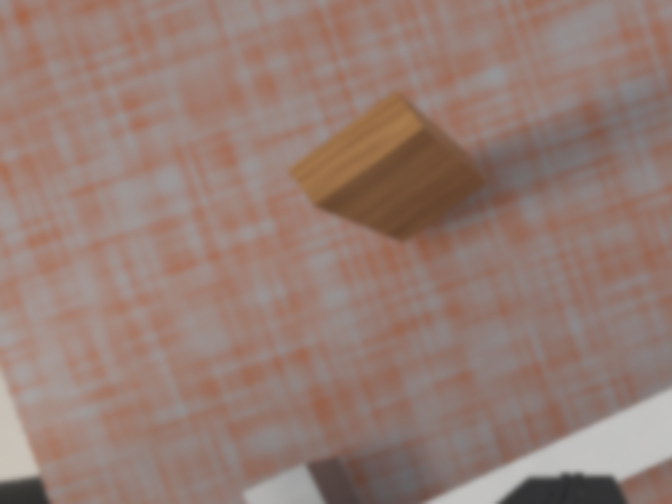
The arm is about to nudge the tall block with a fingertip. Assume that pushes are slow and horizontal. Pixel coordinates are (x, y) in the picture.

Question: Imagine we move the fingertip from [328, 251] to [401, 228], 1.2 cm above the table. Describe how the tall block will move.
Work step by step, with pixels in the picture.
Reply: In the picture, it goes mostly right.
The center of mass is at [400, 176]. Projected to the push's height, it's at [423, 190].
The push's line passes below the center of mass.
Pushing right, below the center of mass, turns it counterclockwise.
Answer: It slides, and turns counterclockwise by about 20° (seen from above).
